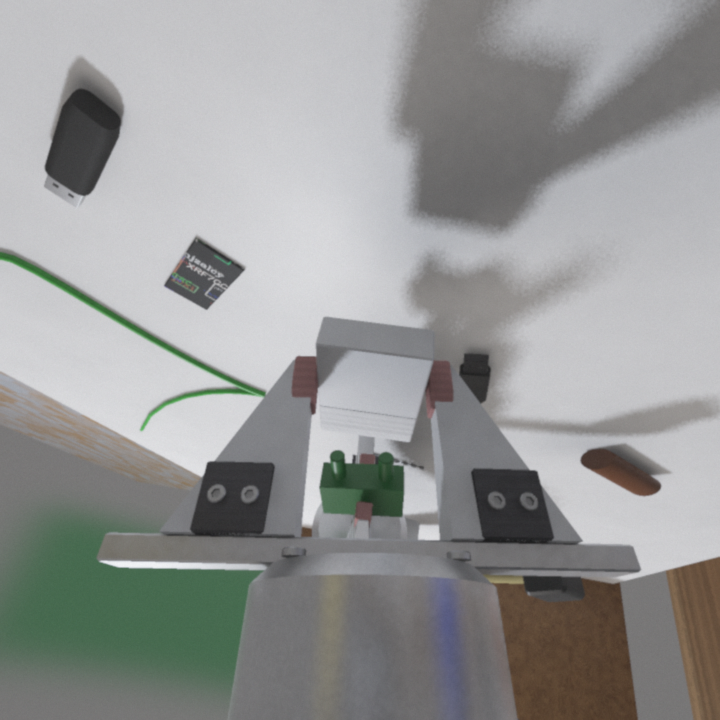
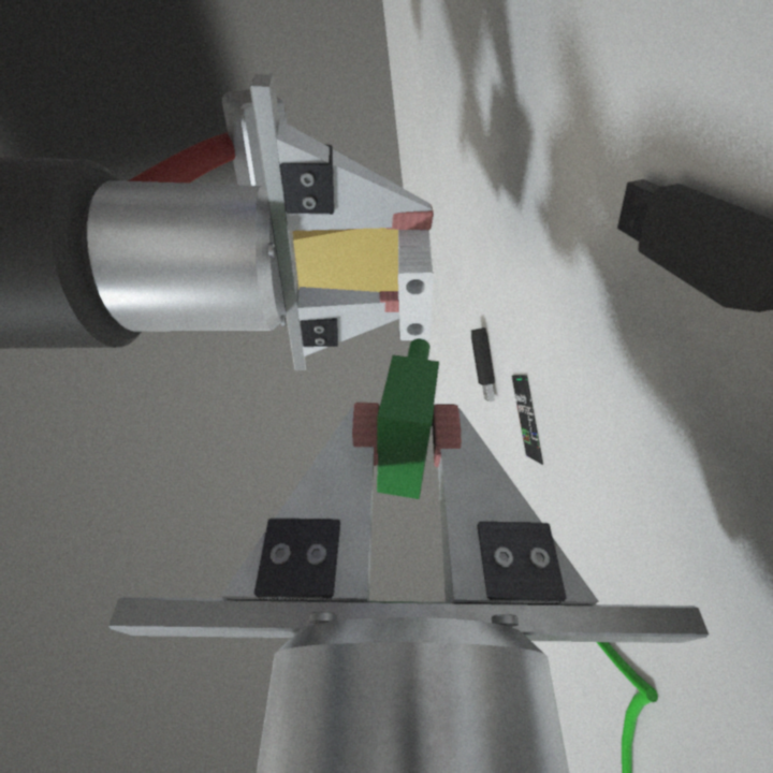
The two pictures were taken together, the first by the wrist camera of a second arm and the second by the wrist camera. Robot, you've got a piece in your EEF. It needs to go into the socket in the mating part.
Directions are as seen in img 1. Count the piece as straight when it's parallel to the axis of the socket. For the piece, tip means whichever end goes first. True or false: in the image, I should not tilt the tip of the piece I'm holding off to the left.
True
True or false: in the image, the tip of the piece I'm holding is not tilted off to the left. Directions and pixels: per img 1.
False
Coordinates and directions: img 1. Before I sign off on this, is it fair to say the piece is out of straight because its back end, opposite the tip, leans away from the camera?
No
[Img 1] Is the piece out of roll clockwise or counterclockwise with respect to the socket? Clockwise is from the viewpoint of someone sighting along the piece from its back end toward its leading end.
clockwise
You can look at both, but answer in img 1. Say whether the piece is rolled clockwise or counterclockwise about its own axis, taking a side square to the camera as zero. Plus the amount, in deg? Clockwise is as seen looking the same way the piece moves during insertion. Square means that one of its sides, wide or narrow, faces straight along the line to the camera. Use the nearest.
counterclockwise, 6 degrees
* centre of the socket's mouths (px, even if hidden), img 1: (367, 421)
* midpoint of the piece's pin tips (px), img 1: (361, 456)
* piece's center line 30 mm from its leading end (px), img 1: (363, 493)
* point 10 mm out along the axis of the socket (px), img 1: (365, 434)
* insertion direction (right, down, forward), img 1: [0.05, -0.66, -0.75]
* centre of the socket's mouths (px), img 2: (415, 309)
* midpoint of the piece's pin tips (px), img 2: (417, 368)
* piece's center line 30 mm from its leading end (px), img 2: (405, 439)
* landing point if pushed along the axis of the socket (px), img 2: (415, 311)
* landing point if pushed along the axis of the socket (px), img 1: (365, 421)
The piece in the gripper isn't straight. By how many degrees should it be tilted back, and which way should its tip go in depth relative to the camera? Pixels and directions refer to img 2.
6°, tip toward the camera
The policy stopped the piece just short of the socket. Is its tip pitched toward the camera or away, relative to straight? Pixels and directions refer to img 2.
Its tip is pitched away from the camera.
